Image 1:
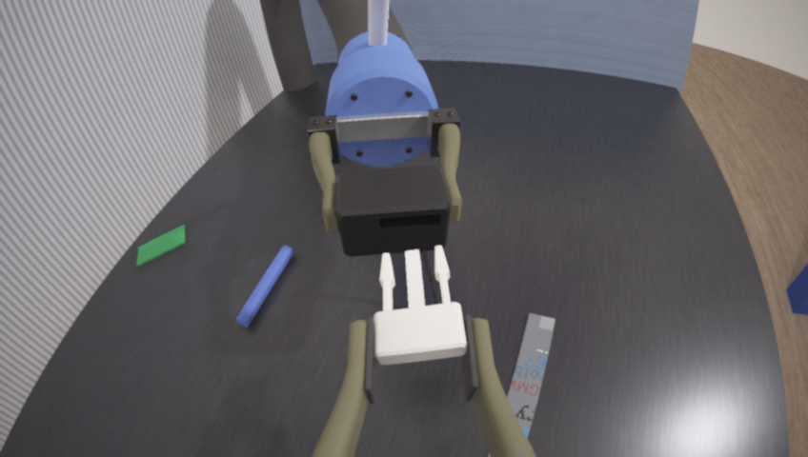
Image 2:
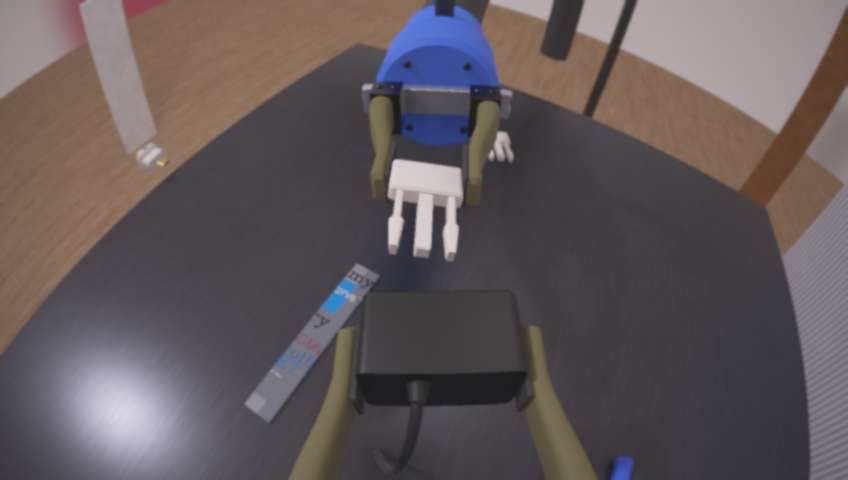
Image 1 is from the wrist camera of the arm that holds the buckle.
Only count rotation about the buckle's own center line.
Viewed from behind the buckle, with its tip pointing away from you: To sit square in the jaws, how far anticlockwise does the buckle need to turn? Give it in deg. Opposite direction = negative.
-9
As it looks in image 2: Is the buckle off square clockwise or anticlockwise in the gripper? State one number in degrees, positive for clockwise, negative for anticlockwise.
9
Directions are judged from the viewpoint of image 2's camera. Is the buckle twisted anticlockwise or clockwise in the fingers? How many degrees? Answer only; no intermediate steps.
9 degrees clockwise
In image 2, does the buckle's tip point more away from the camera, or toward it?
toward
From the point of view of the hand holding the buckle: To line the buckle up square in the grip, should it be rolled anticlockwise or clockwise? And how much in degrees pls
9 degrees clockwise
